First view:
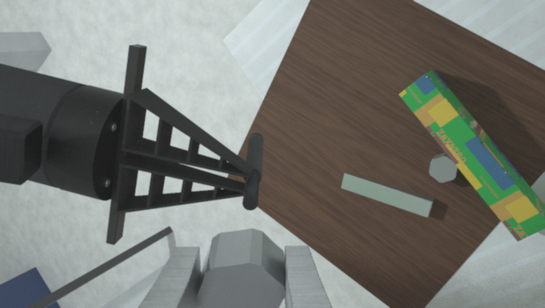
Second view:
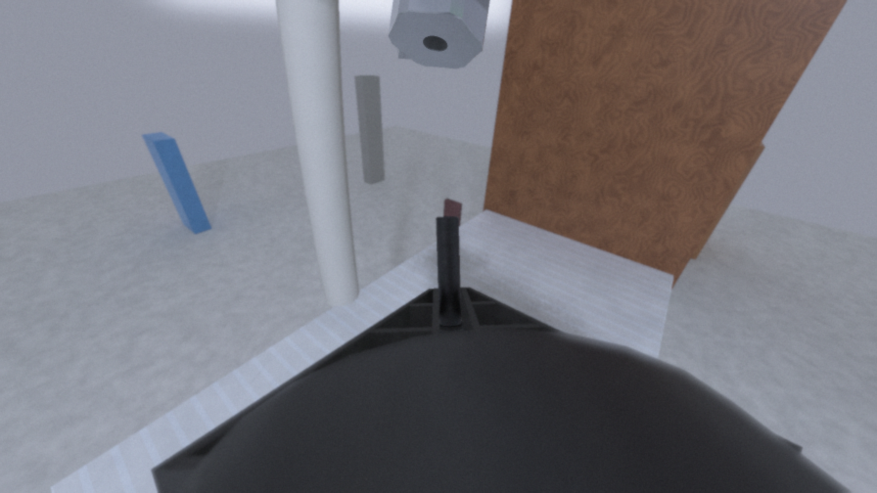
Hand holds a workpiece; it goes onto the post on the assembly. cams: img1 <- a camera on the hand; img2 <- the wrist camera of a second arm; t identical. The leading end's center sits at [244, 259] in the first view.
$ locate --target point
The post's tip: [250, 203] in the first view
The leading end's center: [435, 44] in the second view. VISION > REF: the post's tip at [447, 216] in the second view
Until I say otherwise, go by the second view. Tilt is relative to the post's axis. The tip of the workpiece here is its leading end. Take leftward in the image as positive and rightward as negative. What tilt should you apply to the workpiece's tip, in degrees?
-10°
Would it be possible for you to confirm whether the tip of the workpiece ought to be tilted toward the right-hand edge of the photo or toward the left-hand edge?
It ought to be tilted toward the right-hand edge.
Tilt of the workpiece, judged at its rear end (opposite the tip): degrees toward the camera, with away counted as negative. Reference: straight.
-2°
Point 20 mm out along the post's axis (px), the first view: [248, 221]
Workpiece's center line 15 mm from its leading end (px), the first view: [241, 287]
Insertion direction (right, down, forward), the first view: [-0.01, -0.31, 0.95]
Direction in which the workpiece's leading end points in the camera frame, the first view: [0.00, -0.48, 0.88]
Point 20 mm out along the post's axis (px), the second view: [445, 159]
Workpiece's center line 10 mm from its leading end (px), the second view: [439, 13]
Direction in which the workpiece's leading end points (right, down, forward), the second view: [-0.15, 0.99, 0.05]
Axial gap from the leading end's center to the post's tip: 58.4 mm
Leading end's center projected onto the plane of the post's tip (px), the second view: [440, 216]
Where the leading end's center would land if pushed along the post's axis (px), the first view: [250, 199]
